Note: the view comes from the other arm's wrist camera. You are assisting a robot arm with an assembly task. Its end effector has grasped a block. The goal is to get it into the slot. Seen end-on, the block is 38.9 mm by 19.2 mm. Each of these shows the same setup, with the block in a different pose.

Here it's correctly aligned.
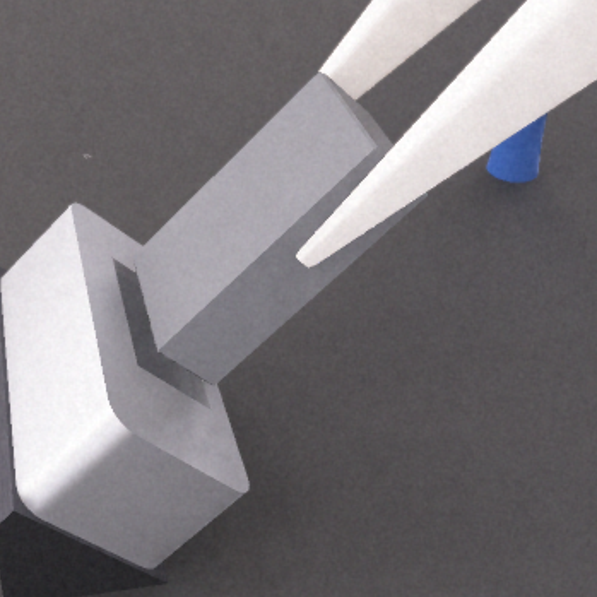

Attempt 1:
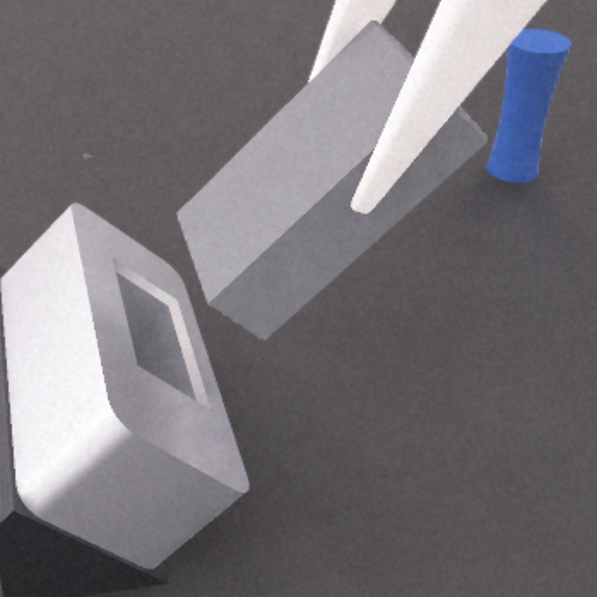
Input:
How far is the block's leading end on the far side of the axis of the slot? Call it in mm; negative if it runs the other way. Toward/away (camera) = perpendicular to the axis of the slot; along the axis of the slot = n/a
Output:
0.5

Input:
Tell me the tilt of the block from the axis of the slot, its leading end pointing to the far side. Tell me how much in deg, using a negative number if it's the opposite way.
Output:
0

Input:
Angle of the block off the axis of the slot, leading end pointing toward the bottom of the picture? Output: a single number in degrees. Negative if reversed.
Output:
0
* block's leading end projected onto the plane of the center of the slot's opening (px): (159, 329)

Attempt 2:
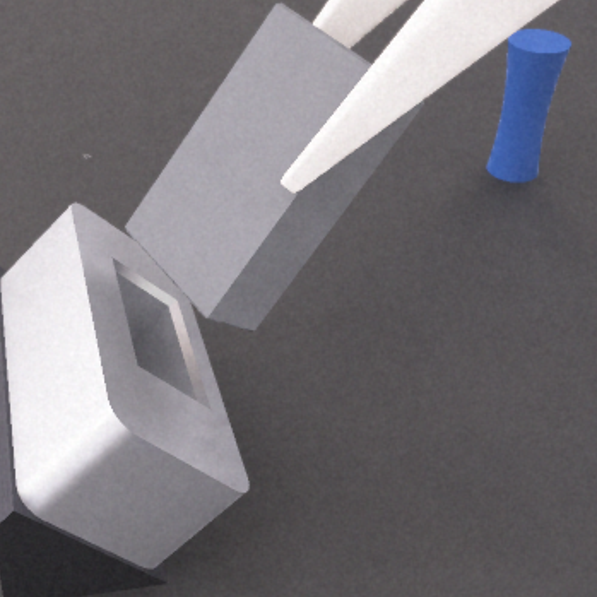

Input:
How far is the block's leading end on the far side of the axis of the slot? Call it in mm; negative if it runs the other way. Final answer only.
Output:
3.6

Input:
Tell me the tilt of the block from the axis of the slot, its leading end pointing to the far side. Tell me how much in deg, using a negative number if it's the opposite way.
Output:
-3

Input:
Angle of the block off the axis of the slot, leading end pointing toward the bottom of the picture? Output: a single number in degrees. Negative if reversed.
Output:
11
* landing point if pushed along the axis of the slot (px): (151, 313)

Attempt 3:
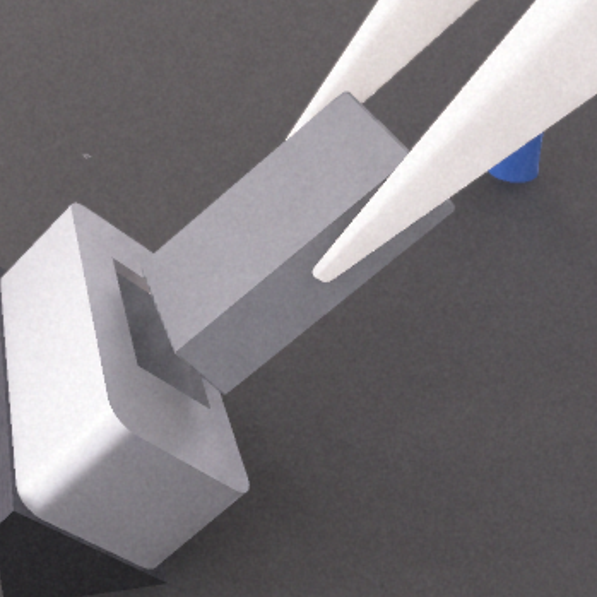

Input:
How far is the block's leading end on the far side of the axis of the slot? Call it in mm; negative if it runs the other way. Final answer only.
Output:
-4.0

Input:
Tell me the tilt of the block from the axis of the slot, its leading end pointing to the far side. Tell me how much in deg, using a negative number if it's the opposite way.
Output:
-8

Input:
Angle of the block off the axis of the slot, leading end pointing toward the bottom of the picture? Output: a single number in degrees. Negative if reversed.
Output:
-3
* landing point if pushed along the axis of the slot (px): (163, 343)

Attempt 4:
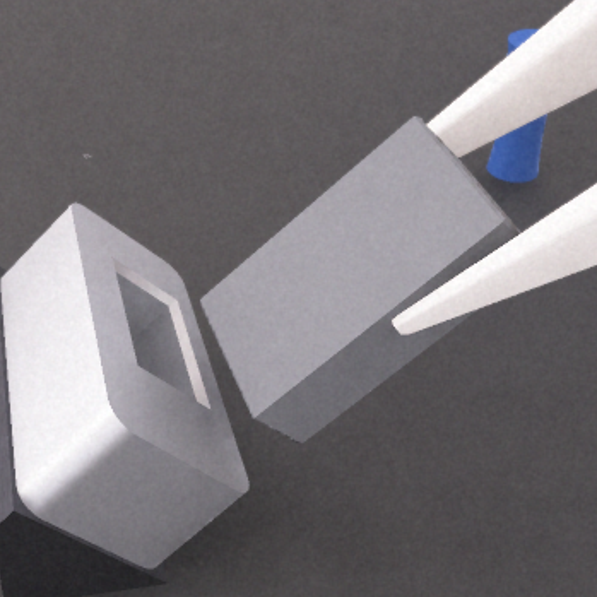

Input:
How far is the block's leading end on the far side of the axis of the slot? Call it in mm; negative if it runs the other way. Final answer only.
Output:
-6.7

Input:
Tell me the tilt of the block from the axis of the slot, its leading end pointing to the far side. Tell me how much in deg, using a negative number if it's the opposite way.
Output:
-2

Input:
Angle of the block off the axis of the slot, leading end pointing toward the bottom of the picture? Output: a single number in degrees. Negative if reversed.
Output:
-2
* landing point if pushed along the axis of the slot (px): (211, 402)

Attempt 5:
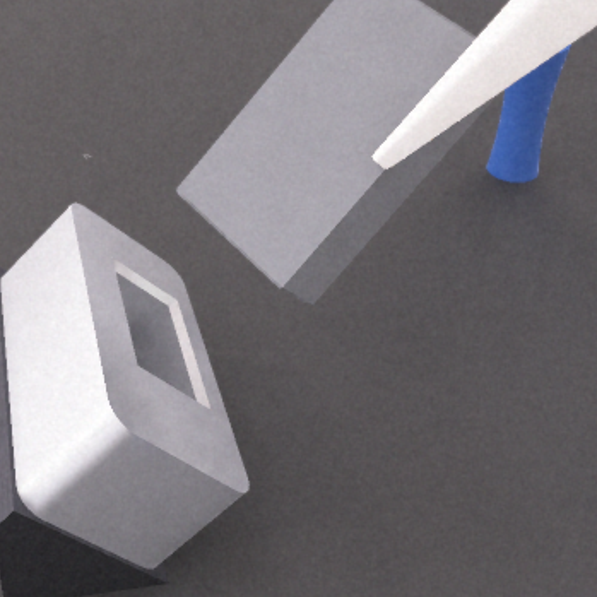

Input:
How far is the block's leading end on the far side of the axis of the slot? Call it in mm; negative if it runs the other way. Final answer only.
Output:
-3.2

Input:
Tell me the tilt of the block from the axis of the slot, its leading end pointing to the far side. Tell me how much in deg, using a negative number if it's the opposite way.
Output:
-10

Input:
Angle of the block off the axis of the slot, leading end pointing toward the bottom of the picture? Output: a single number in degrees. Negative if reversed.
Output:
6
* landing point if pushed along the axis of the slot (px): (154, 331)

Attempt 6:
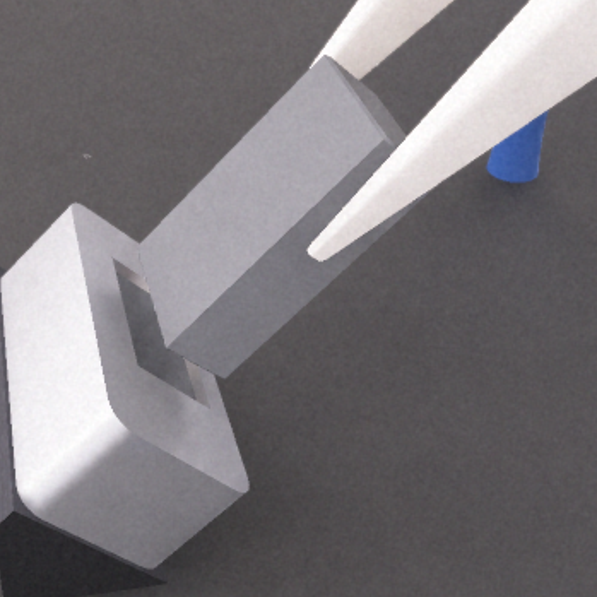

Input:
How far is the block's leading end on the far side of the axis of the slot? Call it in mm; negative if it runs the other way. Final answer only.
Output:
-3.3

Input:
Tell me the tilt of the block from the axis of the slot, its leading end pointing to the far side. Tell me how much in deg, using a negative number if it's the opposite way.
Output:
2

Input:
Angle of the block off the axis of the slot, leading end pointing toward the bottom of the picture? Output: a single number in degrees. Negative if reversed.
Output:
1
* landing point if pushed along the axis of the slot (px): (155, 332)

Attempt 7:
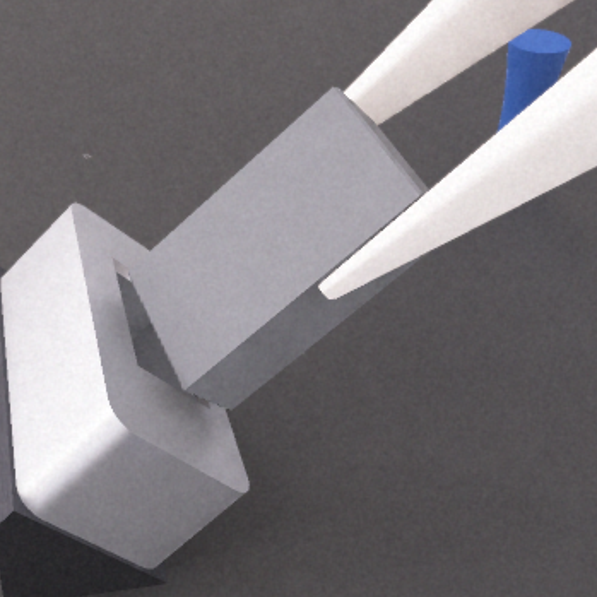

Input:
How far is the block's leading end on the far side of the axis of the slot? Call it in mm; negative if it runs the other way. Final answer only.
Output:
-7.3

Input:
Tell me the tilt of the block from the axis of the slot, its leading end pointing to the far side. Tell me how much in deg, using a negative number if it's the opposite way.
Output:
-2

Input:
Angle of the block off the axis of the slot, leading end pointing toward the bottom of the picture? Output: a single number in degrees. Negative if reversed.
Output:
-2
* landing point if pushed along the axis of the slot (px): (164, 351)
